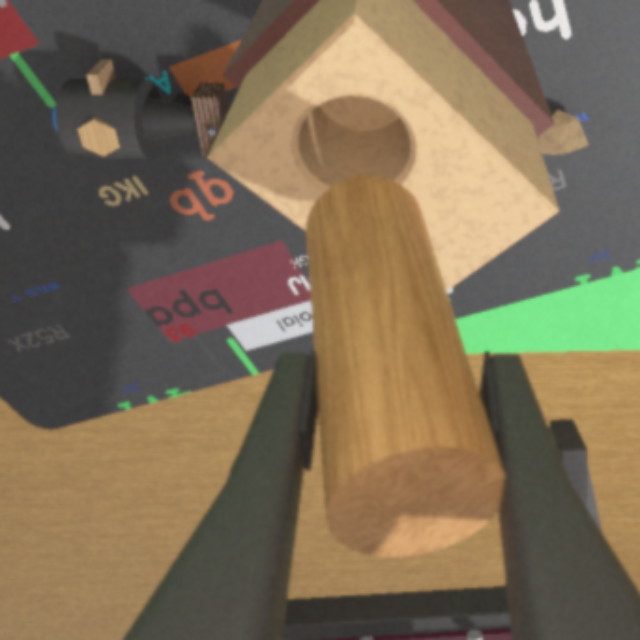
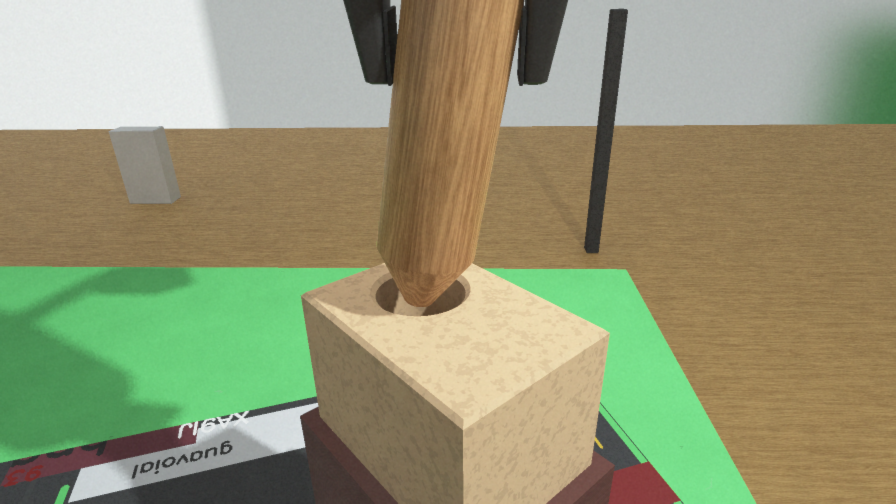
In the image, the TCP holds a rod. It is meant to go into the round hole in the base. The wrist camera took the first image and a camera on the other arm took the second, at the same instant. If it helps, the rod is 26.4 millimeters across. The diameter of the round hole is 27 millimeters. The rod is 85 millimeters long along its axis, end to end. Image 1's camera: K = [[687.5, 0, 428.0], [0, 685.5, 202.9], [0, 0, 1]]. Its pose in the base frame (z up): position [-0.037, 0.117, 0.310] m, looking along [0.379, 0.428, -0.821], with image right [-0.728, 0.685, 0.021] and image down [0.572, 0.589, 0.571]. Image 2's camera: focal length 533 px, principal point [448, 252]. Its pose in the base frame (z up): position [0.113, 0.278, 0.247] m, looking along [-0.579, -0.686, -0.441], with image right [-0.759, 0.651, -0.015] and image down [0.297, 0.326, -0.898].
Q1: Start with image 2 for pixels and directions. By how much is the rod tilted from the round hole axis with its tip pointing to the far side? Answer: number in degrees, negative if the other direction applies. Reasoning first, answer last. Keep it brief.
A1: If it were straight, the rod would be seen about 59° from end-on
It's seen about 59° from end-on
Its tail end leans 59 - 59 = 0°
=> 0
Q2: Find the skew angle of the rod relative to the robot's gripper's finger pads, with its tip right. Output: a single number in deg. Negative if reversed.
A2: -9
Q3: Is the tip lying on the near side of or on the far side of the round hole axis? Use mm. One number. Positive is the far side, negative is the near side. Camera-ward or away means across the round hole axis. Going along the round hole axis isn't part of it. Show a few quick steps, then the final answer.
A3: Image 2: tip at [418, 299], round hole at [420, 288]
Image 1: tip at [358, 188], round hole at [354, 149]
Let g be the gap along the axis, d the offset away from image 2's camera, and s the offset to the right in image 2
s ≈ -0.7 mm
In image 2 it looks -2.9 mm out along the axis: 0.87 g + 0.5 d = -2.9
In image 1 it looks 9.4 mm out along the axis: 0.51 g - 0.82 d - 0.25 s = 9.4
Solving: g = 2.3 mm, d = -9.8 mm
=> -9.8
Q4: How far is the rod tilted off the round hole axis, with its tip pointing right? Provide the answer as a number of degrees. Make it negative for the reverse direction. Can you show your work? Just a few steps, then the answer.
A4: Tip at [418, 299]
50 mm back along its center line: [444, 121]
If it were straight, that would be at [410, 119]
The difference has a component of 34.4 px right
At about 4.19 px/mm, that's 34.4 / 4.19 = 8.2 mm
Its tail end leans asin(8.2 / 50) = 9° that way, so its tip points left
=> -9
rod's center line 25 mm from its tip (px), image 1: [369, 251]
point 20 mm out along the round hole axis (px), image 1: [348, 196]
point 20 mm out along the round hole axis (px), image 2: [417, 227]
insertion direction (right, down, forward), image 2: [0.02, 0.90, 0.44]
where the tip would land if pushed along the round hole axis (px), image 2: [418, 306]
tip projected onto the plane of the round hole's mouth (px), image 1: [358, 183]
